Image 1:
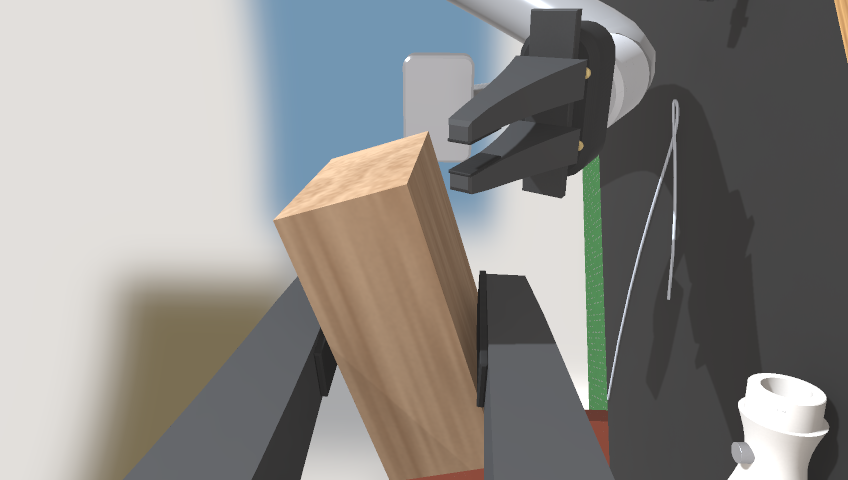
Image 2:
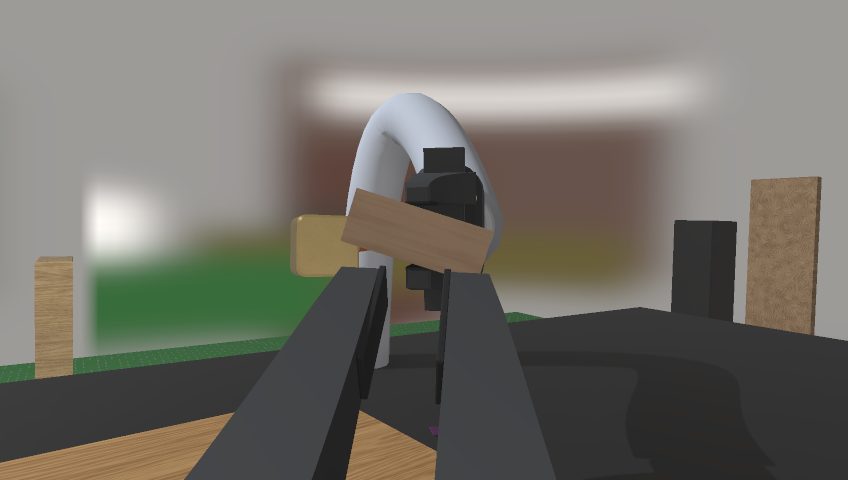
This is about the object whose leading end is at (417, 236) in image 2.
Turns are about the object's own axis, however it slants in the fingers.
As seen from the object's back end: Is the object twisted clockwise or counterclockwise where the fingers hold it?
Counterclockwise
